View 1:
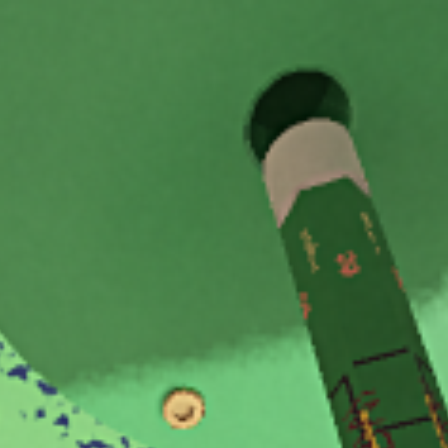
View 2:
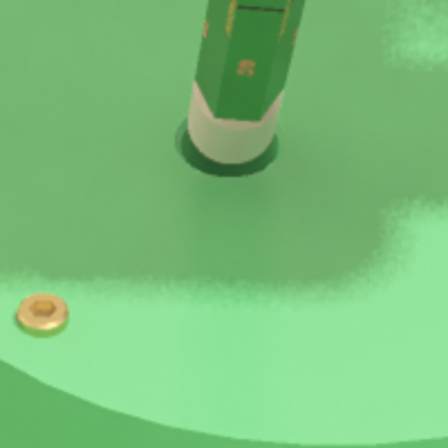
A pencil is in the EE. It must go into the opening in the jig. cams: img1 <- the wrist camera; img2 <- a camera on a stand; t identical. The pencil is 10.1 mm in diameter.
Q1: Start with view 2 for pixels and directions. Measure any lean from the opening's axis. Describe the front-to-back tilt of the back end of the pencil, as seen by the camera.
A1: Leaning toward the camera
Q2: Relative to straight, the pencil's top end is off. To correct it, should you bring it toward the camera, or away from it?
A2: away
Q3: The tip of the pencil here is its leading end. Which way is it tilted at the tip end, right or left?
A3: left
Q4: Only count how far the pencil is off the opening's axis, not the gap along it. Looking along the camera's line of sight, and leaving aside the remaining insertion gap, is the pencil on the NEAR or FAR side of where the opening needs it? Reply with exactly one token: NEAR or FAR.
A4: NEAR
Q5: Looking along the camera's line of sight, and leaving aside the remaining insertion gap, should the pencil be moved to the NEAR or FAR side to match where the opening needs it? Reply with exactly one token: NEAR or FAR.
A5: FAR
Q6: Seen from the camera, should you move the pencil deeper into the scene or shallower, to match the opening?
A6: Deeper
